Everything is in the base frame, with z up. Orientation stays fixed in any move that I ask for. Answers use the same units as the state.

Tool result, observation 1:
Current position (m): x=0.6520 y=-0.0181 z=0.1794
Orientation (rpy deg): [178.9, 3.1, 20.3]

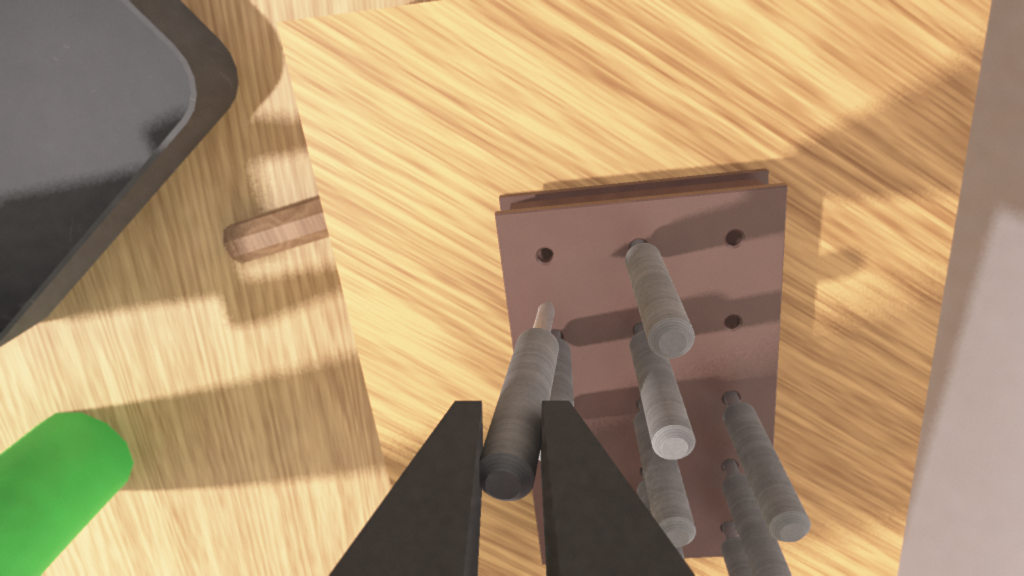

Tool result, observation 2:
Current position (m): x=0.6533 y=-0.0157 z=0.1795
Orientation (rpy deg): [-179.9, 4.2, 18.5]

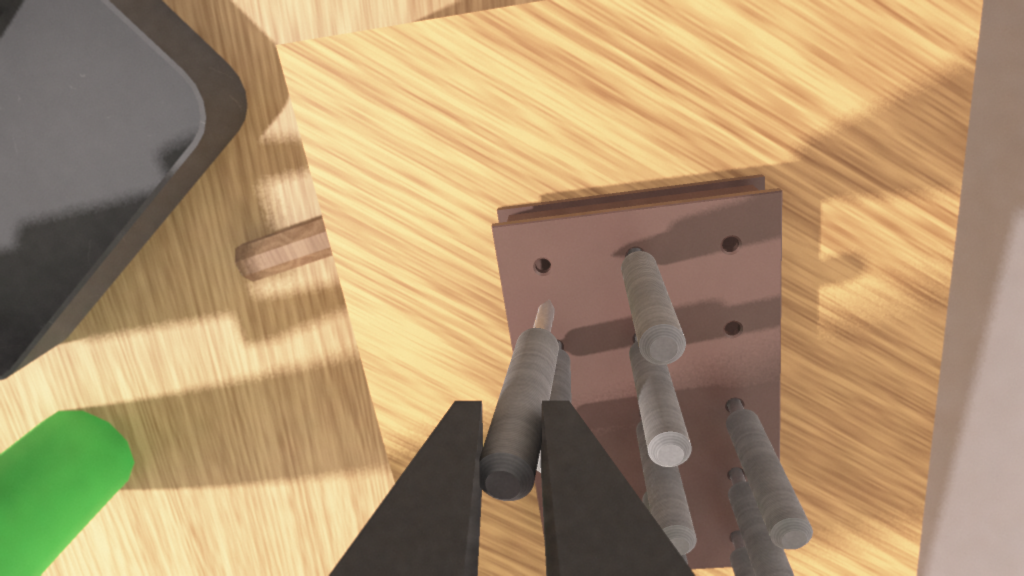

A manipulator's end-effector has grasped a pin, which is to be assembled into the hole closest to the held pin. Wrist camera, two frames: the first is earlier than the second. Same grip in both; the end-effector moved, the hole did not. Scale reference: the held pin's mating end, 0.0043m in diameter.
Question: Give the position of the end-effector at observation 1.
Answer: x=0.6520 y=-0.0181 z=0.1794

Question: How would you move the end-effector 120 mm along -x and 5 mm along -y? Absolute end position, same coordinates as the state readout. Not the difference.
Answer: x=0.5333 y=-0.0207 z=0.1795
